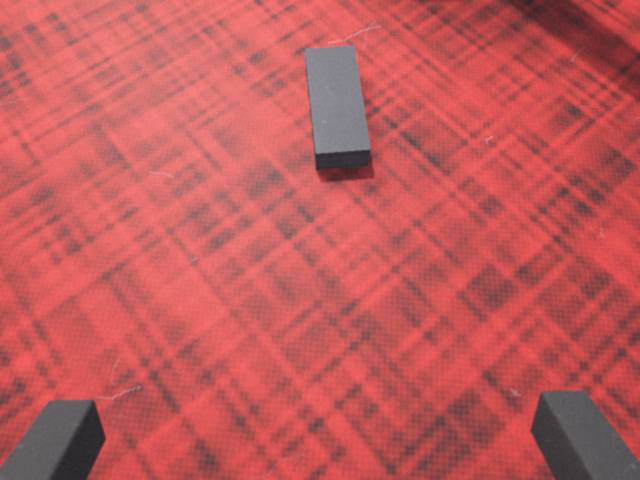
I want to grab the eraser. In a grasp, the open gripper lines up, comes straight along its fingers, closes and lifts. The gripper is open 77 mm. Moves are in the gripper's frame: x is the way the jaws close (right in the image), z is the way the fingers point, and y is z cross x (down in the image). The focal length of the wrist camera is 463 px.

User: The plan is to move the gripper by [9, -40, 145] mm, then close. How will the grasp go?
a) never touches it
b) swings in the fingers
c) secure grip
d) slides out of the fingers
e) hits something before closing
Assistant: c
